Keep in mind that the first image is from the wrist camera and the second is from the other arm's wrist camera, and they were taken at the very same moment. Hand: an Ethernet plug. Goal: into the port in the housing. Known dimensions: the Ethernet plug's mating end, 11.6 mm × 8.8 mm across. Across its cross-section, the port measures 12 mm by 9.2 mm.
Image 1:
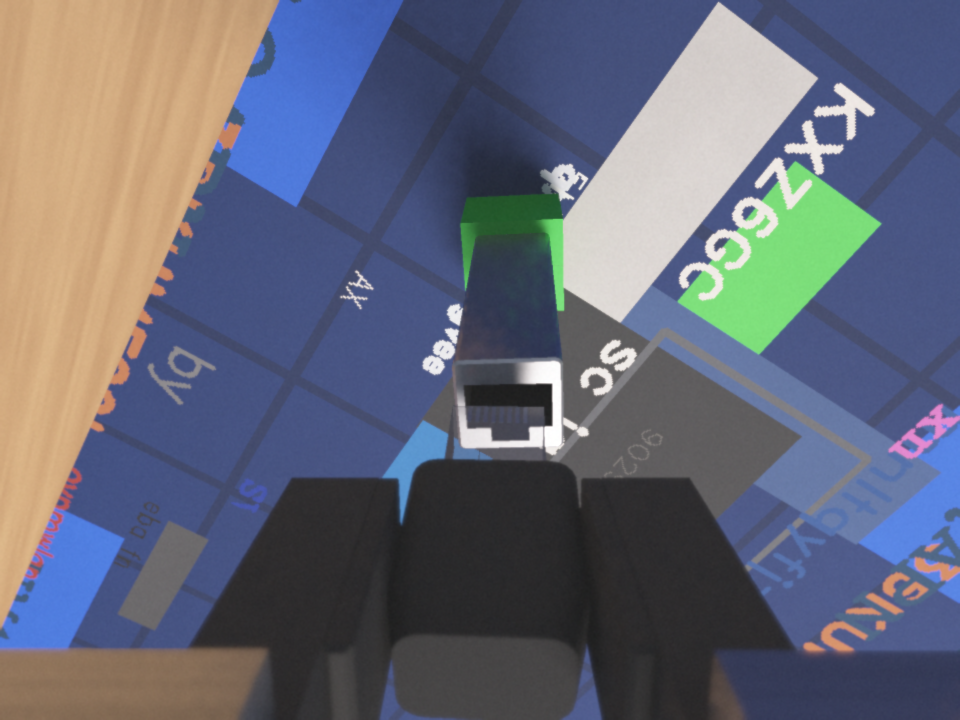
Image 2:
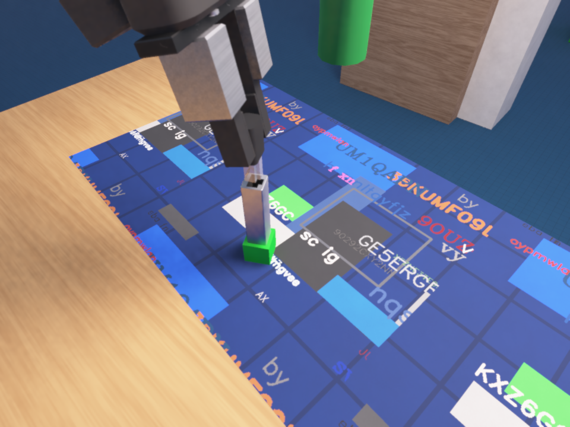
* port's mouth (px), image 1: (509,406)
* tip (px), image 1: (498,427)
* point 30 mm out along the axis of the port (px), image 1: (503,563)
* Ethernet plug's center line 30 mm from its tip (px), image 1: (488,602)
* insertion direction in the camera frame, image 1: [0.05, -0.47, 0.88]
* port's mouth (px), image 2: (254,180)
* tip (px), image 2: (253,176)
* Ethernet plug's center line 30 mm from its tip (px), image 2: (249,134)
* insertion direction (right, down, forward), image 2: [0.01, 0.70, 0.72]
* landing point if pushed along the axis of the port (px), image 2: (253,182)
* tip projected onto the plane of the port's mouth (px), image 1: (499,406)
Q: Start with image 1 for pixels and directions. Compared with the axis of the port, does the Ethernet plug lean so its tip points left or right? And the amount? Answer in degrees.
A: 0°
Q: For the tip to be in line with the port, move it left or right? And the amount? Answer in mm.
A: right, 1.3 mm
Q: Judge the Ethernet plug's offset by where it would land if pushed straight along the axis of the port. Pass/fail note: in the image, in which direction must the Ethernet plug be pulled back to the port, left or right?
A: Right
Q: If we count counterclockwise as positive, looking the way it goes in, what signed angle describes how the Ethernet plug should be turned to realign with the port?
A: 3°
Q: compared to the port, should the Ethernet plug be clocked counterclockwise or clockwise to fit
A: counterclockwise
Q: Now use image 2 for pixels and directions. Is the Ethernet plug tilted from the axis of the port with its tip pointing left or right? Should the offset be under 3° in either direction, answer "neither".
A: neither
